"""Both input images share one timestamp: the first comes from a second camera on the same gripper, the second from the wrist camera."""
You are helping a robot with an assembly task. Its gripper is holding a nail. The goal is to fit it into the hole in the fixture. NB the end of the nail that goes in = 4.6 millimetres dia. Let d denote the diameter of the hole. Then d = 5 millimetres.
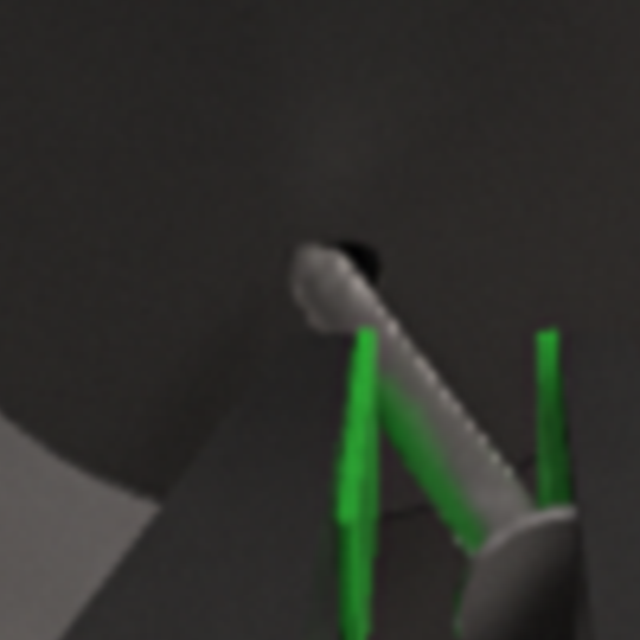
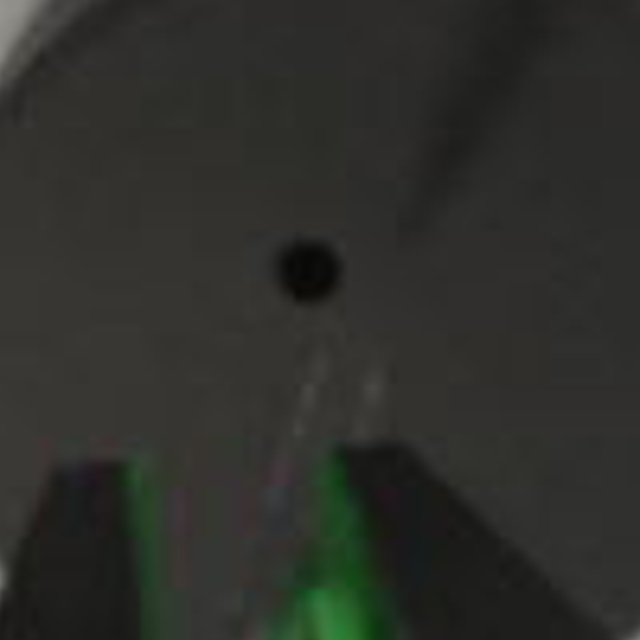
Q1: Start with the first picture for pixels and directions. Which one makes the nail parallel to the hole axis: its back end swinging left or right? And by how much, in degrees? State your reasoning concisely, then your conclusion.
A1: Leading end at [300, 249]
50 mm back along its center line: [498, 525]
If it were straight, that would be at [322, 620]
The difference has a component of 184.0 px right
At about 18.79 px/mm, that's 184.0 / 18.79 = 9.8 mm
Its back end leans asin(9.8 / 50) = 11° that way, so its leading end points left
Final answer: Left, 11 degrees

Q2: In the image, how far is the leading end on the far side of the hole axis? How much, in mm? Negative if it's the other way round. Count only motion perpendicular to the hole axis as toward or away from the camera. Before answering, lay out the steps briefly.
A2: The first picture: leading end at [300, 249], hole at [349, 271]
The second picture: leading end at [364, 326], hole at [310, 272]
Let g be the gap along the axis, d the offset away from the first picture's camera, and s the offset to the right in the first picture
s ≈ -3.6 mm
In the first picture it looks -2.1 mm out along the axis: 0.43 g + 0.9 d + 0.02 s = -2.1
In the second picture it looks 4.1 mm out along the axis: 0.35 g - 0.94 d + 0.03 s = 4.1
Solving: g = 2.6 mm, d = -3.5 mm
Final answer: -3.5

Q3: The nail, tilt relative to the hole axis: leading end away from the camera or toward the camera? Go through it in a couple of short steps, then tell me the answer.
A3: Leading end at [300, 249]
50 mm back along its center line: [498, 525]
If it were straight, that would be at [322, 620]
The difference has a component of 68.4 px toward the camera
At about 14.74 px/mm, that's 68.4 / 14.74 = 4.6 mm
Its back end leans asin(4.6 / 50) = 5° that way, so its leading end points away from the camera
Final answer: Away

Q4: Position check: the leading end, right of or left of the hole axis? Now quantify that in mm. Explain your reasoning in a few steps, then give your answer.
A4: Leading end at [300, 249], hole at [349, 271]
Gap along the axis ≈ 2.7 mm
Pushed straight in, it lands at [299, 235]
Its miss has a component of 46.6 px left
Scale that way ≈ 12.99 px/mm
Offset = 46.6 / 12.99 = 3.6 mm
Final answer: Left, 3.6 mm
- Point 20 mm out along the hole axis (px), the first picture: [362, 392]
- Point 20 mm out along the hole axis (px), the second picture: [315, 382]
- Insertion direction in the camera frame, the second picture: [0.12, -0.31, 0.94]
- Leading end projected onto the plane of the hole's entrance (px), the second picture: [363, 313]
